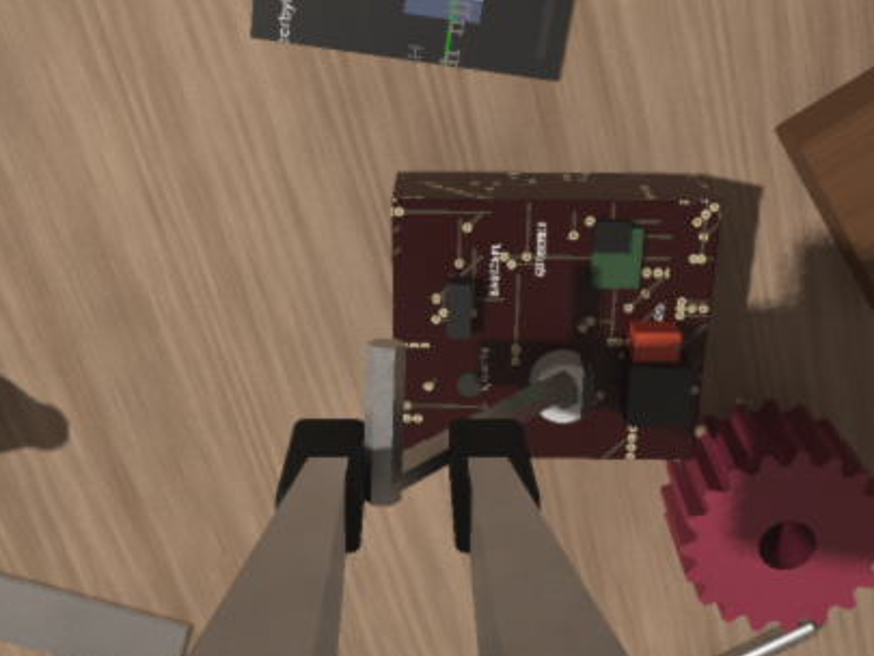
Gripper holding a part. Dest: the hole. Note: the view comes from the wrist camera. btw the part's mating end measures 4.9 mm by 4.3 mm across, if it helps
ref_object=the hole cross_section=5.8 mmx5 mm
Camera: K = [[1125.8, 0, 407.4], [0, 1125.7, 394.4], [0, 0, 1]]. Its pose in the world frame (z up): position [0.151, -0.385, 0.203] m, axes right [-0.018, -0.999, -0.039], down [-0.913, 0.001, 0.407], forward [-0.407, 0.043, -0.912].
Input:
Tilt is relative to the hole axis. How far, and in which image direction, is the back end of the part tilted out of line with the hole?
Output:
28.6° to the left
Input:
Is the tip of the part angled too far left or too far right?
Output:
Too far right
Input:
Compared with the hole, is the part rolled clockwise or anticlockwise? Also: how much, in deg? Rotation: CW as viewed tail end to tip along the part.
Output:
0.0 degrees
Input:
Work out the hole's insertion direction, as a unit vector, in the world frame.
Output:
[0.00, 0.00, -1.00]
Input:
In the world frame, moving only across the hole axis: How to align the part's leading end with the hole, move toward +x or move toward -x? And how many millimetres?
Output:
3.8 mm -x
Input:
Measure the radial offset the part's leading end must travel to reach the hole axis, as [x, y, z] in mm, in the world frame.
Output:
[-3.8, -0.6, 0.0]
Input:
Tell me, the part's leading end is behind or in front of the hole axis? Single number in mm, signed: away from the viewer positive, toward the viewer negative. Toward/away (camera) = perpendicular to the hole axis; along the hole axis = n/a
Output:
-3.8
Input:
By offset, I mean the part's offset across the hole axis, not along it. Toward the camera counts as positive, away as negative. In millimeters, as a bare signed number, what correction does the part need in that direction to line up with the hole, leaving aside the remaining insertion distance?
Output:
-3.8
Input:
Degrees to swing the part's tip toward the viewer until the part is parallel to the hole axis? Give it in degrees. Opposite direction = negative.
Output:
14.9
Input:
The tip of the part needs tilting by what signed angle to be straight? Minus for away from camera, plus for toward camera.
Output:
+14.9°
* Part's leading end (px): [564, 383]
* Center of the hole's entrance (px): [564, 394]
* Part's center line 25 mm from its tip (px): [489, 424]
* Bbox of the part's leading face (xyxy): [552, 370, 576, 397]
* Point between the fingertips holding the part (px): [407, 446]
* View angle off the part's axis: 29.9 degrees
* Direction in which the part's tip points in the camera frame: [0.55, -0.25, 0.80]
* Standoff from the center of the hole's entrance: 4.0 mm
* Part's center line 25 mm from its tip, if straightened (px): [579, 452]
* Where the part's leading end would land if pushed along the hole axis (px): [561, 374]
